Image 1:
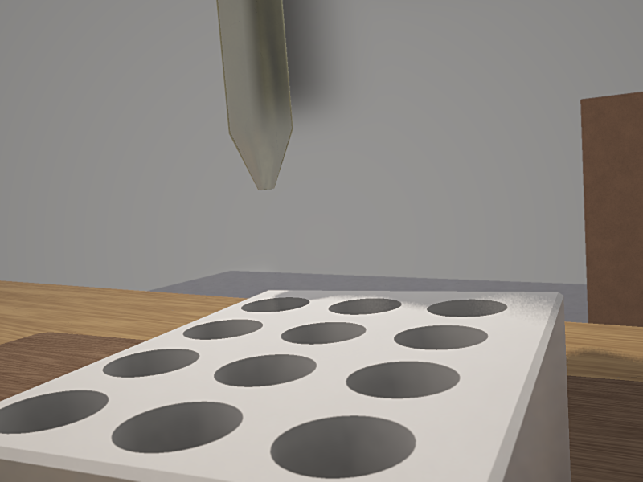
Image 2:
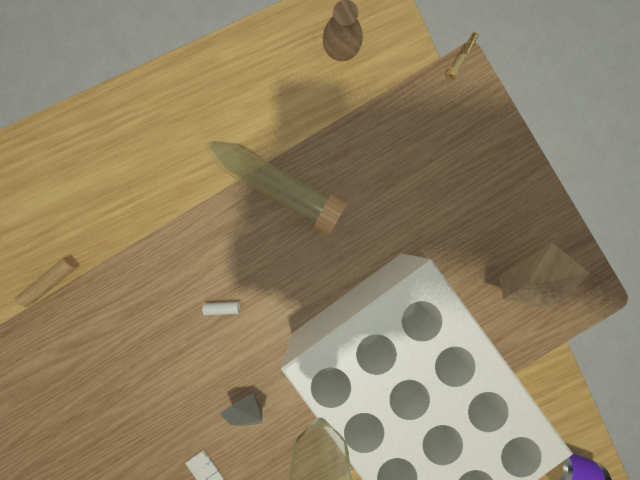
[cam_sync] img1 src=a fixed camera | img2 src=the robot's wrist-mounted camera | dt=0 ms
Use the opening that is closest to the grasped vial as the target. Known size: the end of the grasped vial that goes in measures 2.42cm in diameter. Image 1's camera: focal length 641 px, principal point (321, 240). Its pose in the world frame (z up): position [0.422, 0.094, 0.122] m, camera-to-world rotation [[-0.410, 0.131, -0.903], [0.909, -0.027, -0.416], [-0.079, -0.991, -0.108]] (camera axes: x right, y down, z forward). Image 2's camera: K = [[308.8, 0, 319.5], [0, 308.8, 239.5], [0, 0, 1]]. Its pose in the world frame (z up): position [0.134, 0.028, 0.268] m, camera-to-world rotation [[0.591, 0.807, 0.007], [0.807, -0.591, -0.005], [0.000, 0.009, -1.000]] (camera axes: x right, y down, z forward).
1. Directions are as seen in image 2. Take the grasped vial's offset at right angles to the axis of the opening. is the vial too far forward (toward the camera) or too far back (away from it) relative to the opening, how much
too far forward, 3.7 mm
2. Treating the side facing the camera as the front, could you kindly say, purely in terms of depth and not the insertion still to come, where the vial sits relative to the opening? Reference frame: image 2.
In front of it
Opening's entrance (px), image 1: (275, 304)
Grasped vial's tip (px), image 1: (266, 189)
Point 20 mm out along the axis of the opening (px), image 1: (270, 251)
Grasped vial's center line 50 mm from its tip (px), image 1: (254, 54)
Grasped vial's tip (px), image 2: (320, 423)
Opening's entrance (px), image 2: (330, 387)
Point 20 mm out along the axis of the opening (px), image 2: (332, 404)
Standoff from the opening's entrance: 4.31 cm
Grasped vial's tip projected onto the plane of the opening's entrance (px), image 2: (320, 382)
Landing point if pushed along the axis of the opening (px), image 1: (276, 300)
